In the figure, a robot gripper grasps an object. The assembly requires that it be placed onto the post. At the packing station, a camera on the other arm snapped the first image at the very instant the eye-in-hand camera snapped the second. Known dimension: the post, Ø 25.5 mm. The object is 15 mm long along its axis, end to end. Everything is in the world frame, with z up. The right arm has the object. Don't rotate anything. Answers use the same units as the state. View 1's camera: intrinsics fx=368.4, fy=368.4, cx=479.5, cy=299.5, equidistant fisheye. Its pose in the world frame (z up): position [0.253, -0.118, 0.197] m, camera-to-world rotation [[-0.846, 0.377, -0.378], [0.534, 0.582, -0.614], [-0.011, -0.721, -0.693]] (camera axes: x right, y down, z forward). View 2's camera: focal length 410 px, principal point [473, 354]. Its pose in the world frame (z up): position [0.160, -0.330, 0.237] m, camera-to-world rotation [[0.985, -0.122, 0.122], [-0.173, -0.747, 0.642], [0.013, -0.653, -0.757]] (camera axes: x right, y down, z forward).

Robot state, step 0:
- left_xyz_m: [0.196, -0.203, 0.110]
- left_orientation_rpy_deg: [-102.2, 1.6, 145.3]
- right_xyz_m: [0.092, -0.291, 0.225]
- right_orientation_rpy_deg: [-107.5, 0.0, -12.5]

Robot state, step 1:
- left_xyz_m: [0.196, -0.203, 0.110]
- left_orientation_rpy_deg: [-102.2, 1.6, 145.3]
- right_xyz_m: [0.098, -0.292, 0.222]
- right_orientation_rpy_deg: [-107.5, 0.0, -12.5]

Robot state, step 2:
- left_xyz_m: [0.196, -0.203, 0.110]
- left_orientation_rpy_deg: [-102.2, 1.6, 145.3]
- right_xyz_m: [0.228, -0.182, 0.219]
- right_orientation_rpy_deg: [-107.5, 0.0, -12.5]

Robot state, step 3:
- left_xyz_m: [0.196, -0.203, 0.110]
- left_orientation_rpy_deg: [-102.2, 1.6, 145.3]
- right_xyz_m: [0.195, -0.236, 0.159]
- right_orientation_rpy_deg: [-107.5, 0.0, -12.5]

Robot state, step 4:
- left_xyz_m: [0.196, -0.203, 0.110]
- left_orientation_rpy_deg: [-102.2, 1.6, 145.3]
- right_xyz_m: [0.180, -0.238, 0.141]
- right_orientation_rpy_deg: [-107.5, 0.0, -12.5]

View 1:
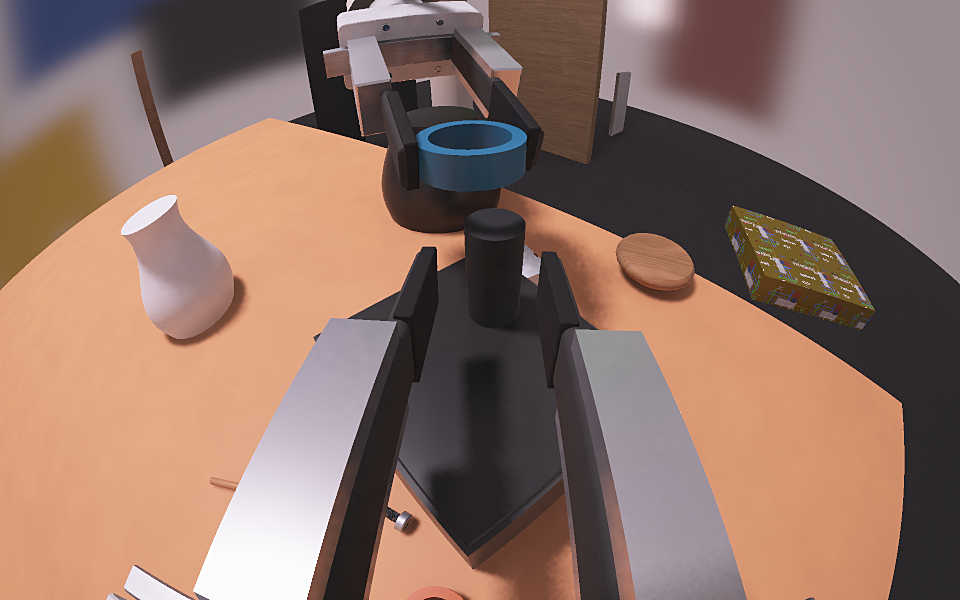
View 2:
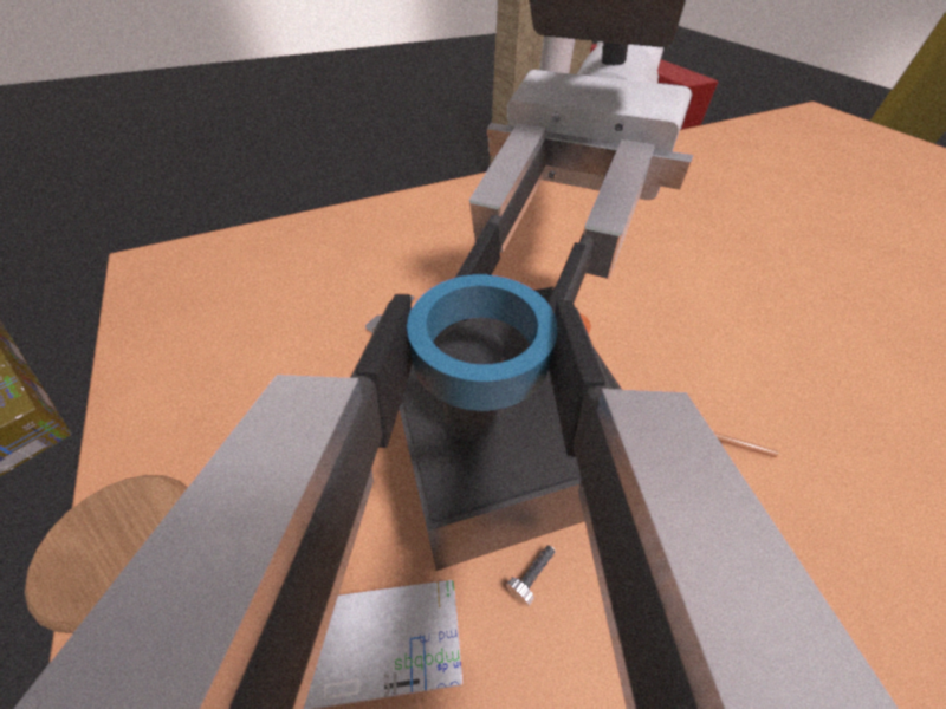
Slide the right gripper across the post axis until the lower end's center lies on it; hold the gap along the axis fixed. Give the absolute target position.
[0.180, -0.220, 0.141]

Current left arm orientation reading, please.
[-102.2, 1.6, 145.3]

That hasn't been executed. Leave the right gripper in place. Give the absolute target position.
[0.180, -0.238, 0.141]
